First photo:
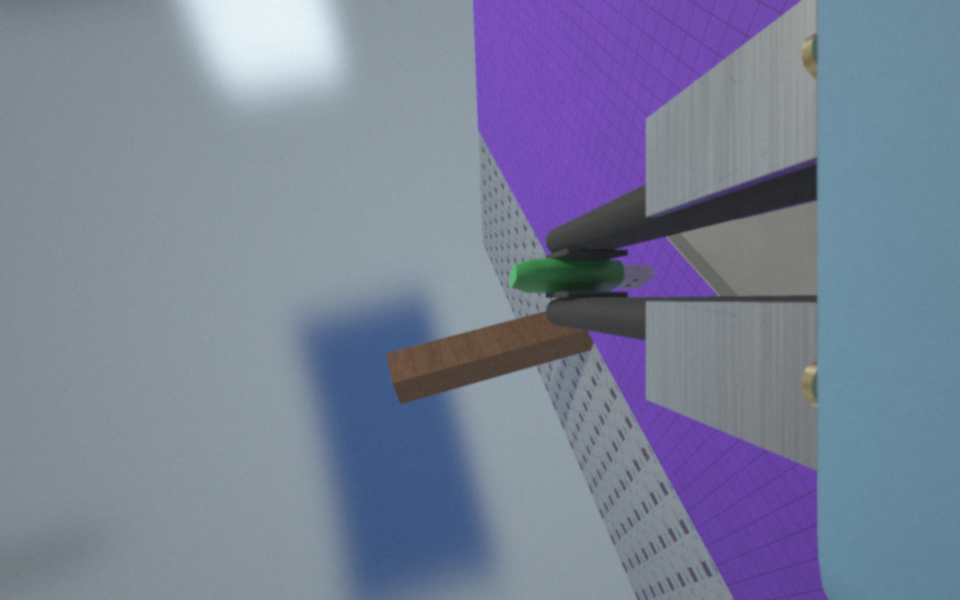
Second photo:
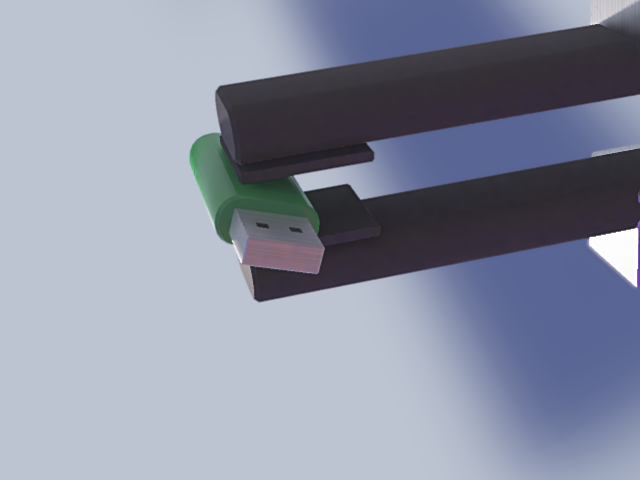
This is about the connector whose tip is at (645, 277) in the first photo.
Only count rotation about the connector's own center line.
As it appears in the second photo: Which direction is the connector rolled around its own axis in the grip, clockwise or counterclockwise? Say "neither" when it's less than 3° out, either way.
clockwise
